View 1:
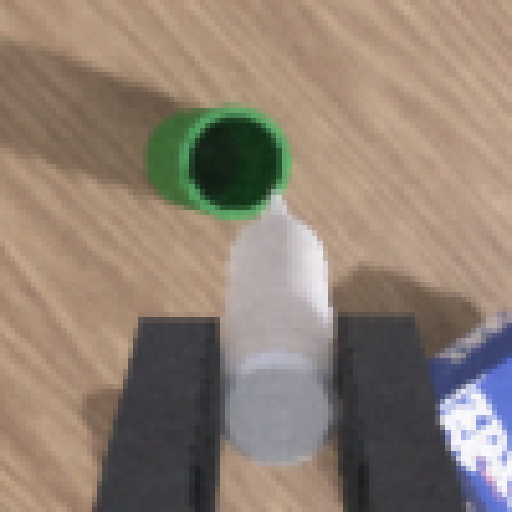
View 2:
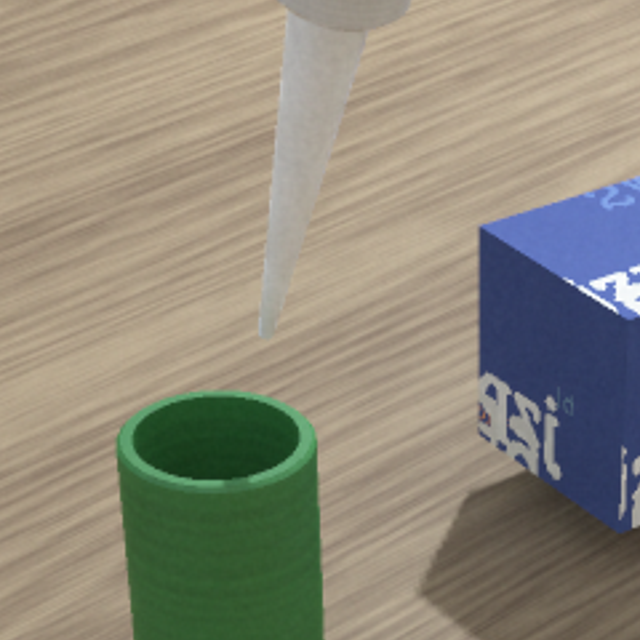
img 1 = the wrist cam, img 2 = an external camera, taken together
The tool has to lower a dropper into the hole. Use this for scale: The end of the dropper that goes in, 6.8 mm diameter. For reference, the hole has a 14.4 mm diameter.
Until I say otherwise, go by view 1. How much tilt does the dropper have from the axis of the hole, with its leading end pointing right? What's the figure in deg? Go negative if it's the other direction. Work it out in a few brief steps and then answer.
Leading end at x=275, y=195
50 mm back along its center line: x=276, y=294
If it were straight, that would be at x=367, y=212
The difference has a component of 85.9 px left
At about 8.36 px/mm, that's 85.9 / 8.36 = 10.3 mm
Its back end leans asin(10.3 / 50) = 12° that way, so its leading end points right
So: +12
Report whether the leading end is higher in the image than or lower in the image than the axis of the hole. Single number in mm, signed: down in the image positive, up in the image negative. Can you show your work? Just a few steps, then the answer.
Leading end at x=275, y=195, hole at x=235, y=163
Gap along the axis ≈ 7.5 mm
Pushed straight in, it lands at x=265, y=193
Its miss has a component of 30.9 px down in the image
Scale that way ≈ 6.69 px/mm
Offset = 30.9 / 6.69 = 4.6 mm
So: +4.6
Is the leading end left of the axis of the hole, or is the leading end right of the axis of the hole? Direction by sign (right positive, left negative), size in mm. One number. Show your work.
Leading end at x=275, y=195, hole at x=235, y=163
Gap along the axis ≈ 7.5 mm
Pushed straight in, it lands at x=265, y=193
Its miss has a component of 29.3 px right
Scale that way ≈ 6.57 px/mm
Offset = 29.3 / 6.57 = 4.5 mm
So: +4.5
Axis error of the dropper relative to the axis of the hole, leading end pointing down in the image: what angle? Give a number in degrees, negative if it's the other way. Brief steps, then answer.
Leading end at x=275, y=195
50 mm back along its center line: x=276, y=294
If it were straight, that would be at x=367, y=212
The difference has a component of 82.8 px down in the image
At about 8.58 px/mm, that's 82.8 / 8.58 = 9.7 mm
Its back end leans asin(9.7 / 50) = 11° that way, so its leading end points up in the image
So: -11
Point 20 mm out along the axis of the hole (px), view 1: x=263, y=165
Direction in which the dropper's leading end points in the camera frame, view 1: [0.00, -0.31, 0.95]
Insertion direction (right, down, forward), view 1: [-0.21, -0.12, 0.97]
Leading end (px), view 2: x=265, y=334
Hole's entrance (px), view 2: x=216, y=437
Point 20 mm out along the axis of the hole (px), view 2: x=202, y=223
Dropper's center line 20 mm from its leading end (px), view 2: x=303, y=144
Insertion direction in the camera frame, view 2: [-0.06, 0.77, 0.63]
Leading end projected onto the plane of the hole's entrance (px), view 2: x=269, y=410
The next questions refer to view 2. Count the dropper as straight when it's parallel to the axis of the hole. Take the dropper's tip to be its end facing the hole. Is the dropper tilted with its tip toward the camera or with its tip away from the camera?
It's tilted 12° with its tip away from the camera.
